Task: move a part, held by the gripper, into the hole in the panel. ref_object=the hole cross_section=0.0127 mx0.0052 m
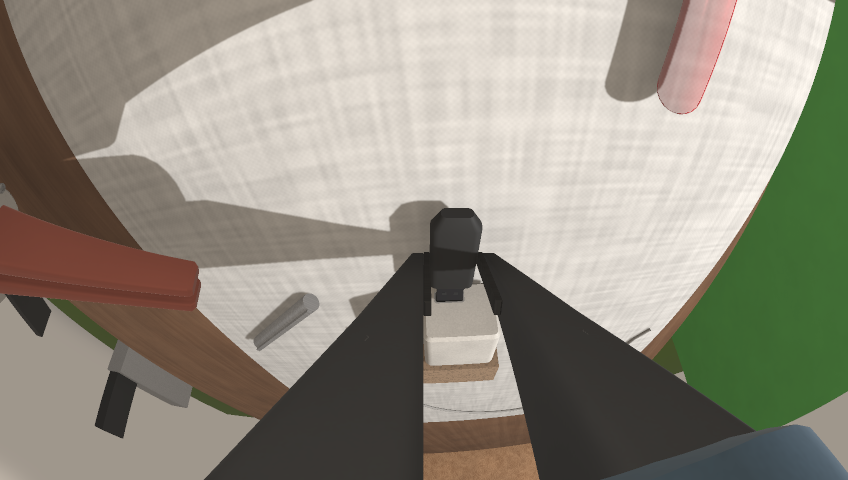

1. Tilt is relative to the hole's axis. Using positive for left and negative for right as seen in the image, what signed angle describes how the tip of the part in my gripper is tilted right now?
2°

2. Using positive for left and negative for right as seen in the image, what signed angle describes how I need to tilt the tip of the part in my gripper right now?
-2°

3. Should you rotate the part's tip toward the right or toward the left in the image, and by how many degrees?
Toward the right, 2°
